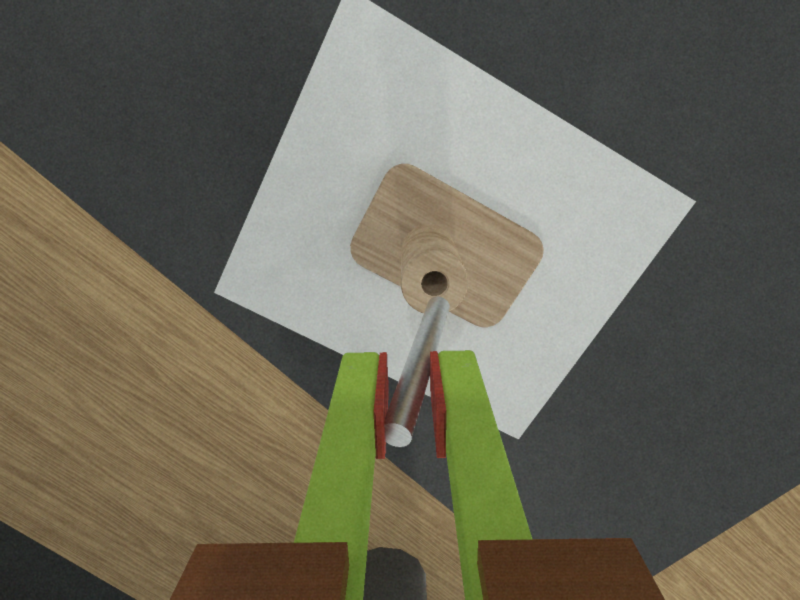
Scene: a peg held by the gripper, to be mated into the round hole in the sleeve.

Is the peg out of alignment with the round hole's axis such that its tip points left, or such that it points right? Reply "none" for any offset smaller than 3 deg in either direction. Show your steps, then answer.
Tip at [438, 306]
50 mm back along its center line: [399, 424]
If it were straight, that would be at [454, 391]
The difference has a component of 61.9 px left
At about 4.66 px/mm, that's 61.9 / 4.66 = 13.3 mm
Its tail end leans asin(13.3 / 50) = 15° that way, so its tip points right
So: Right
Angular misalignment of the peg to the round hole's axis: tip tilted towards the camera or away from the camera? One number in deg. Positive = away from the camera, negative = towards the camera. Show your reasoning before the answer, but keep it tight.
Tip at [438, 306]
50 mm back along its center line: [399, 424]
If it were straight, that would be at [454, 391]
The difference has a component of 29.6 px away from the camera
At about 4.04 px/mm, that's 29.6 / 4.04 = 7.3 mm
Its tail end leans asin(7.3 / 50) = 8° that way, so its tip points towards the camera
So: -8
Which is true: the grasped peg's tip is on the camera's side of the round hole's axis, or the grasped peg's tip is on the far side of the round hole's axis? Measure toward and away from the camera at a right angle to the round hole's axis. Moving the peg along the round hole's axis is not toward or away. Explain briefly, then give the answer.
Tip at [438, 306], round hole at [434, 284]
Gap along the axis ≈ 9.8 mm
Pushed straight in, it lands at [436, 295]
Its miss has a component of 11.6 px away from the camera
Scale that way ≈ 2.92 px/mm
Offset = 11.6 / 2.92 = 4.0 mm
So: Far side
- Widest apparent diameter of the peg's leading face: 23 px
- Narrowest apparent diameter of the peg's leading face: 19 px
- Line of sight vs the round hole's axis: 18 deg
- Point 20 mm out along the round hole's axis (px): [438, 306]
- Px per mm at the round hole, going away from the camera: 2.9
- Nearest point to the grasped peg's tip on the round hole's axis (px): [436, 294]
